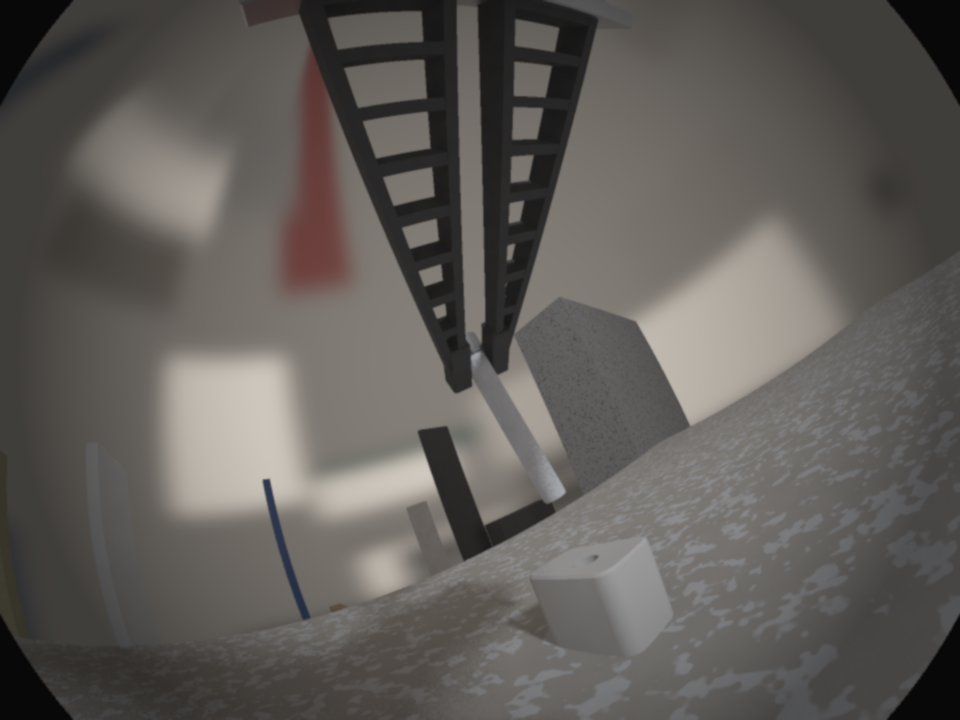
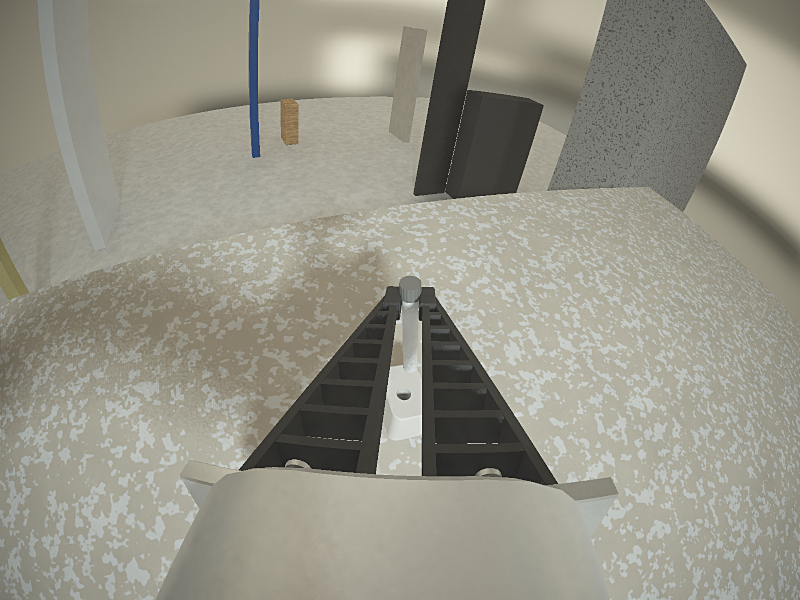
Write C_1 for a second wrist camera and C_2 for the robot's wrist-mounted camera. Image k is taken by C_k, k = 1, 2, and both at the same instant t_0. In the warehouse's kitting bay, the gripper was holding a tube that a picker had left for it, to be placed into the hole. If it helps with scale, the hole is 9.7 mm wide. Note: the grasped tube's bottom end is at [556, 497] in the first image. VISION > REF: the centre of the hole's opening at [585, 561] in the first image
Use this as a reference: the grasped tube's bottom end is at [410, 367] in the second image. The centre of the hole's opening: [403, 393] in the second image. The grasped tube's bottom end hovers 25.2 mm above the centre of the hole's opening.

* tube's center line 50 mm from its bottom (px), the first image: [486, 379]
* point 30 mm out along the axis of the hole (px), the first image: [554, 484]
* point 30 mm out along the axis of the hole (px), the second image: [410, 368]
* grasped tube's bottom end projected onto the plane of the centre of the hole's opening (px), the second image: [404, 389]
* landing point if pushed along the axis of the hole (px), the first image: [581, 560]
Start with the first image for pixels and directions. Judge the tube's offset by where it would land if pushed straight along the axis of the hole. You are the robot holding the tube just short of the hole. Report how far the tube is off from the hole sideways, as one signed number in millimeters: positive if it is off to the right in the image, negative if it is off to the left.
-1.2 mm
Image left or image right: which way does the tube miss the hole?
Image left
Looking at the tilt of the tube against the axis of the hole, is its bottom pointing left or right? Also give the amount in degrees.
right, 8 deg
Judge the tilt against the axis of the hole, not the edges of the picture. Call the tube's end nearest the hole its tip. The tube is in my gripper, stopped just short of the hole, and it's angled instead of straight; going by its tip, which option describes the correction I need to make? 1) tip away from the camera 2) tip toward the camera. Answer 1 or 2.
2
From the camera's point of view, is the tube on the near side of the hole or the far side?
The far side.
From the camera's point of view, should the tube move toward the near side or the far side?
Toward the near side.
